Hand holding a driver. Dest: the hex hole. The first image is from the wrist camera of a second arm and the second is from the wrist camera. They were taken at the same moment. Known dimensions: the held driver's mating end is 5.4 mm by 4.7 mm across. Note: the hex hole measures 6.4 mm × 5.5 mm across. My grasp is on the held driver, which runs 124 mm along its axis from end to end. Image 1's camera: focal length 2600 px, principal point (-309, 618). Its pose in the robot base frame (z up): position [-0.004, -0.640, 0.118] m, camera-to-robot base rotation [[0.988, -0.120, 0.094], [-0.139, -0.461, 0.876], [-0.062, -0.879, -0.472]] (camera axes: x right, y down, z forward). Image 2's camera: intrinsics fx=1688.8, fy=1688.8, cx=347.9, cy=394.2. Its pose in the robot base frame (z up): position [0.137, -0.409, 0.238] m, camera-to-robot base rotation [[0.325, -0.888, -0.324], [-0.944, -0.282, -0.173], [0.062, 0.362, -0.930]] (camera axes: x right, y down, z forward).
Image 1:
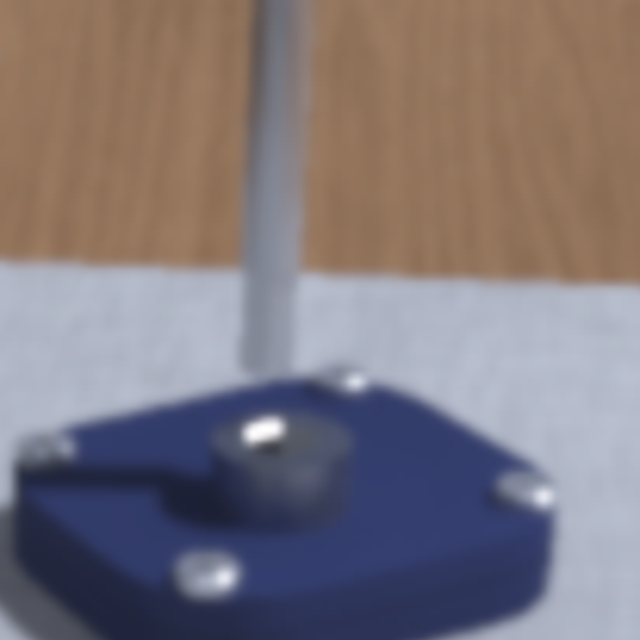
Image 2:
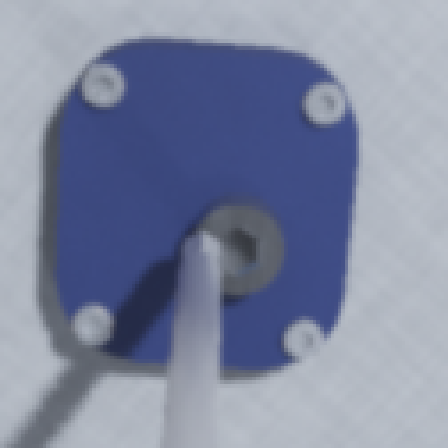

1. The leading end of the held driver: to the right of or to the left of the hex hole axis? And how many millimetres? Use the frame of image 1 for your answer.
Left, 2 mm

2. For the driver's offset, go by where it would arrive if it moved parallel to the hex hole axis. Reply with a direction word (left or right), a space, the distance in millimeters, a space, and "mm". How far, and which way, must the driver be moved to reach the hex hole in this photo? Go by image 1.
right 2 mm

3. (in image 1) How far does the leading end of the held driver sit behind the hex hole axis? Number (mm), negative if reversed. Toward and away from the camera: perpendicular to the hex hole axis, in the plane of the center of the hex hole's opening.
5

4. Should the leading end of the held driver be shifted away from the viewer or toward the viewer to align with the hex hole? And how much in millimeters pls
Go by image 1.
Toward, 5 mm
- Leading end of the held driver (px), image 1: (265, 367)
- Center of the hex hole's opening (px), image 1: (282, 439)
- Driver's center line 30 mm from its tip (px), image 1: (280, 51)
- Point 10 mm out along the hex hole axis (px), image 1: (286, 338)
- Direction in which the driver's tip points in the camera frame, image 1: [0.06, 0.88, 0.47]
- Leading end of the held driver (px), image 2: (201, 250)
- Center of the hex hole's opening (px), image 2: (237, 250)
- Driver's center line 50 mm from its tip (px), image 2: (192, 383)
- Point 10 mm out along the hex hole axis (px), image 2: (237, 272)
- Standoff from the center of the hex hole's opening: 5 mm
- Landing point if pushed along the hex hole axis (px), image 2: (202, 239)
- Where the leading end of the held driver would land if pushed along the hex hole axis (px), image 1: (263, 418)

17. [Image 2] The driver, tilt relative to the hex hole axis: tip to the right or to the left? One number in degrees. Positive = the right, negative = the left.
0
